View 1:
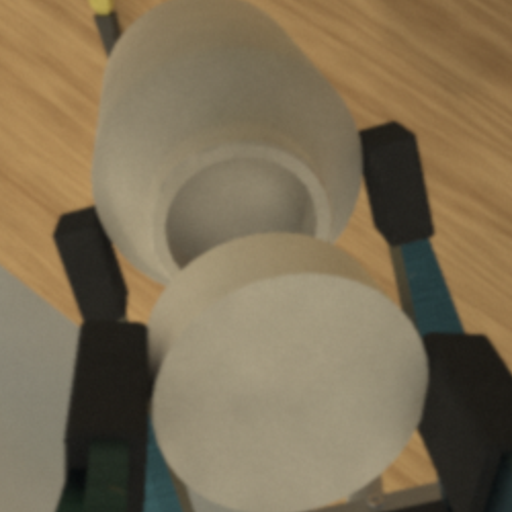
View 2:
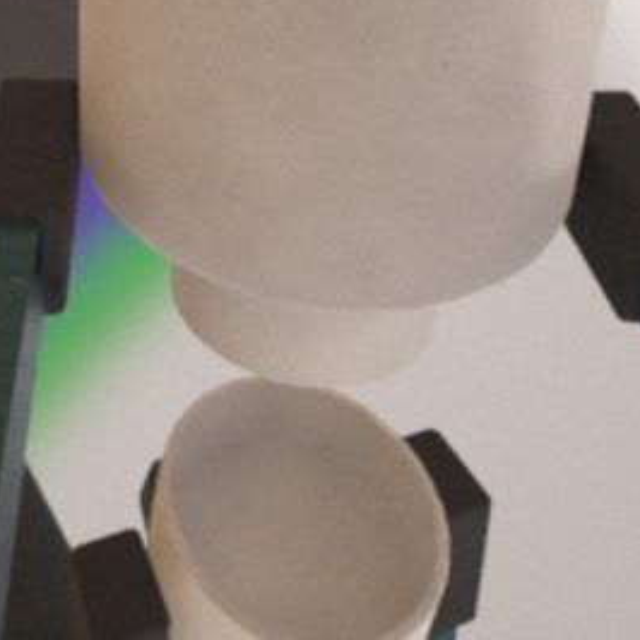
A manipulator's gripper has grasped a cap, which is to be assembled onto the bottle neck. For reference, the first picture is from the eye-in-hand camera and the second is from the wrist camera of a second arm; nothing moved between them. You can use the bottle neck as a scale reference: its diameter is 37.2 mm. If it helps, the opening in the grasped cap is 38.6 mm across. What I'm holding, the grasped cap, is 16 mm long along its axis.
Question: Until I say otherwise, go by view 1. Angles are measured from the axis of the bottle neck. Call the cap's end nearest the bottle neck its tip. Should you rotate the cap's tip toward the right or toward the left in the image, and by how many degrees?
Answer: Toward the right, 5.9°

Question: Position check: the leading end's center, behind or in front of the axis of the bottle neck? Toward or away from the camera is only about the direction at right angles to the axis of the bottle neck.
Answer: Behind

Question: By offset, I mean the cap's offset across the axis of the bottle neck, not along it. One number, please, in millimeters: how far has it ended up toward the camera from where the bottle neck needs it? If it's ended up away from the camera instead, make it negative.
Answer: -6.7 mm

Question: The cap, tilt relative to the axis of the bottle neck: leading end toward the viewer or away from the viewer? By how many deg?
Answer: 3.4° away

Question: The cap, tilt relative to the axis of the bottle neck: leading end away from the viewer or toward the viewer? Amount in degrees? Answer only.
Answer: 3.4° away
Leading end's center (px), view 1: [265, 347]
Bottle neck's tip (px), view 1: [241, 228]
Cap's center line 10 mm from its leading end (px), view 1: [281, 380]
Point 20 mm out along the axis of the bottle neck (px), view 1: [255, 279]
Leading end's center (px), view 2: [302, 495]
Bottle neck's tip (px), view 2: [300, 286]
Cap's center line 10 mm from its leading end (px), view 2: [289, 542]
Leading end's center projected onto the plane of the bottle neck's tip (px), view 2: [320, 321]
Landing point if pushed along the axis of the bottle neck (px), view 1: [241, 258]
